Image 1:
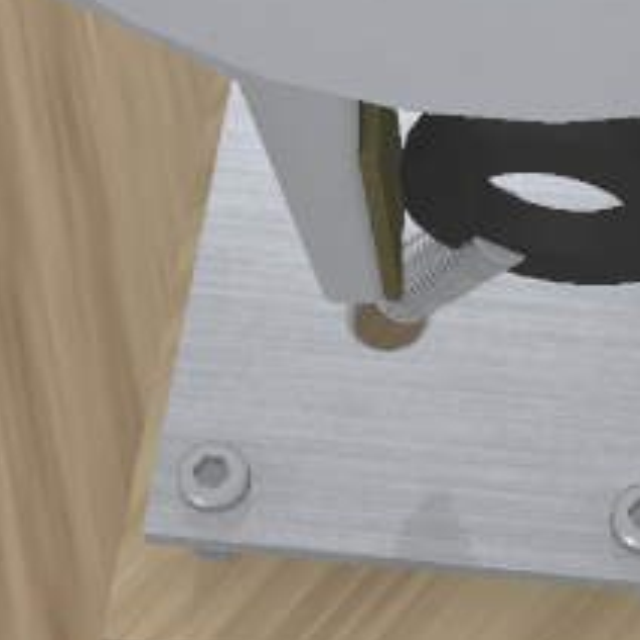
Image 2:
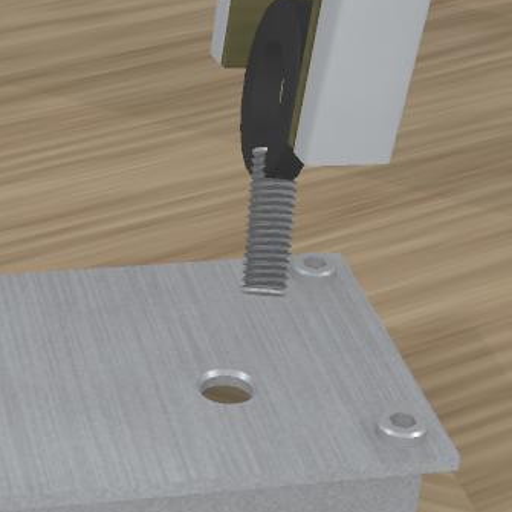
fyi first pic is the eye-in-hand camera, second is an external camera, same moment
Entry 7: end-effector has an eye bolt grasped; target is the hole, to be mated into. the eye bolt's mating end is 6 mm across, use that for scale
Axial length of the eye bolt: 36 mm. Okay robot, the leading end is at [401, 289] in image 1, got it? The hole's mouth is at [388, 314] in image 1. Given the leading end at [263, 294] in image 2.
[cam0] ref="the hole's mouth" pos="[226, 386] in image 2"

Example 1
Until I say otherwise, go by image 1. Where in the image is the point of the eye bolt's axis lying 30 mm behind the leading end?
[595, 167]

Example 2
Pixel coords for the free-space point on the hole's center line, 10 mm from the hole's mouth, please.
[377, 248]

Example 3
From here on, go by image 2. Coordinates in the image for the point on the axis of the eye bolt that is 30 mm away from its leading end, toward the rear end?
[285, 47]

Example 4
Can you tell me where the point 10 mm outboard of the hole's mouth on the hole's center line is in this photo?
[232, 316]

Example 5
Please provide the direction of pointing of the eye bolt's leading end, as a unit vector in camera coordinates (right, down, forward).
[-0.09, 1.00, 0.00]

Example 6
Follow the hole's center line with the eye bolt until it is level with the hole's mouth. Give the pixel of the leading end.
[256, 371]

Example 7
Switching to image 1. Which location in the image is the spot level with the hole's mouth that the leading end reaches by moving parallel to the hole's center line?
[411, 360]

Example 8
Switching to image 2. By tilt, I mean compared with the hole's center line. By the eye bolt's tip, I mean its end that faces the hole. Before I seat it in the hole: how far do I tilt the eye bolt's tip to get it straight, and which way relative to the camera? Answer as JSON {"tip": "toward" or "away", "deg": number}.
{"tip": "away", "deg": 34}

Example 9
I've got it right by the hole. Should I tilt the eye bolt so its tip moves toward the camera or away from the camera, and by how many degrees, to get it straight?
Tip away from the camera, 34°

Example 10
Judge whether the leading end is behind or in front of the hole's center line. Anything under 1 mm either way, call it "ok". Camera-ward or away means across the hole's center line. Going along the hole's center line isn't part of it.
behind

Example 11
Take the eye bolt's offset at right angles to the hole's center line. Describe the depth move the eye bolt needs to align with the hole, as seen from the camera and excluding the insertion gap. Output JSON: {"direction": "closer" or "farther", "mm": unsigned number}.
{"direction": "closer", "mm": 4}
